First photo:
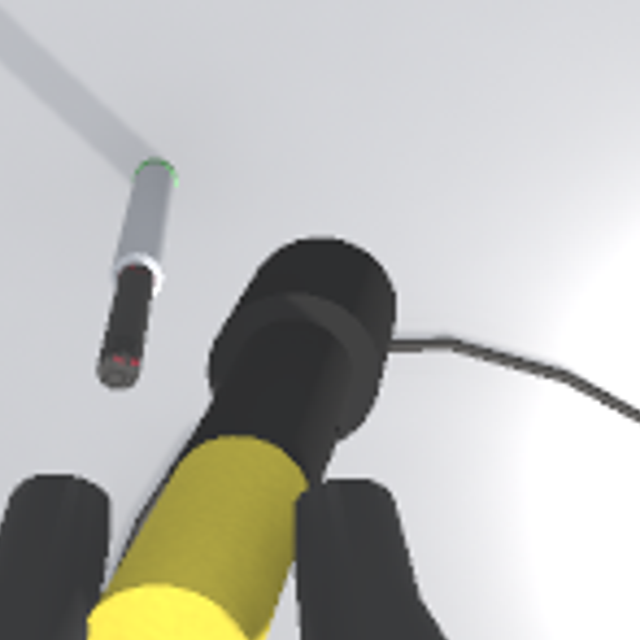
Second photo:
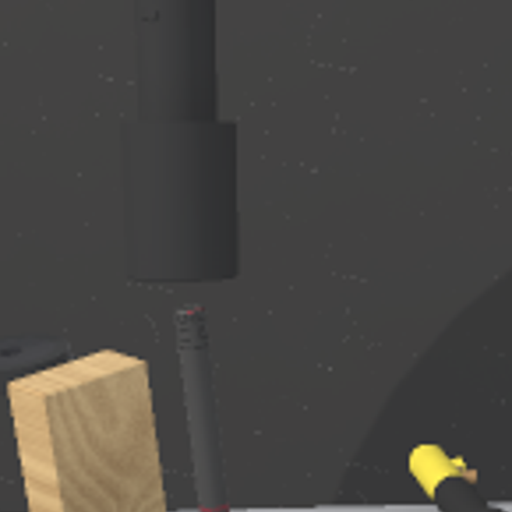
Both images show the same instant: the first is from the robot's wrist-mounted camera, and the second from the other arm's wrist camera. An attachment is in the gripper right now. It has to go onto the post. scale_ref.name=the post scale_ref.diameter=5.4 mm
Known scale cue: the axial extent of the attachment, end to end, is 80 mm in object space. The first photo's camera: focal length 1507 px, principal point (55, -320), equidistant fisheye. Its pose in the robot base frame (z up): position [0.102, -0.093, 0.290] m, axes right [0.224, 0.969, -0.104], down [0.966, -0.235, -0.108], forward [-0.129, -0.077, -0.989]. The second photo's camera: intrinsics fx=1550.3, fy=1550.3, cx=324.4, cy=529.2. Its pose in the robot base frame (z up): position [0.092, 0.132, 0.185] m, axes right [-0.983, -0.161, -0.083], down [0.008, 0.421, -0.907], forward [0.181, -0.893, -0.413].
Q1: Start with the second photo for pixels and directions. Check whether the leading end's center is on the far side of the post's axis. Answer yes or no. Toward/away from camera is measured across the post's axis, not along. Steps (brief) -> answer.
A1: The second photo: leading end at (182, 276), post at (189, 307)
The first photo: leading end at (321, 308), post at (118, 371)
Let g be the gap along the axis, d the offset away from the second photo's camera, and s the offset to the right in the second photo
s ≈ -0.5 mm
In the second photo it looks 4.8 mm out along the axis: 0.96 g + 0.27 d = 4.8
In the first photo it looks 21.1 mm across the axis (right is positive): -0.78 d - 0.62 s = 21.1
Solving: g = 12.5 mm, d = -26.7 mm
Answer: No
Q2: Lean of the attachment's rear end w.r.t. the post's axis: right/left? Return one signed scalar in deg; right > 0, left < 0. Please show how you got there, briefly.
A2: Leading end at (182, 276)
30 mm back along its center line: (176, 71)
If it were straight, that would be at (157, 74)
The difference has a component of 19.6 px right
At about 6.86 px/mm, that's 19.6 / 6.86 = 2.9 mm
Its rear end leans asin(2.9 / 30) = 6° that way, so its leading end points left
Answer: 6
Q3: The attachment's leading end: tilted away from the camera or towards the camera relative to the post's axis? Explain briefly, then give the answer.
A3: If it were straight, the attachment would be seen about 75° from end-on
It's seen about 84° from end-on
Its rear end leans 84 - 75 = 9° away from the camera, so its leading end points towards the camera
Answer: Towards
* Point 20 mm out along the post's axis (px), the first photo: (106, 431)
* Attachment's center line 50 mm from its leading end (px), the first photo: (247, 481)
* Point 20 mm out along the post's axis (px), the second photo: (175, 191)
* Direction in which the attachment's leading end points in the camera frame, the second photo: [0.01, 0.97, 0.26]
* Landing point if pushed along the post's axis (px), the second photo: (192, 354)
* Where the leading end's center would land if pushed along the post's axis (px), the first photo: (314, 277)
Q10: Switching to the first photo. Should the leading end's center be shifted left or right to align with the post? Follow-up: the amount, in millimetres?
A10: Left, 23.6 mm
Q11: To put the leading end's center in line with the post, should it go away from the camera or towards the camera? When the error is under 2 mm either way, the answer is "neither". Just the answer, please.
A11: Away
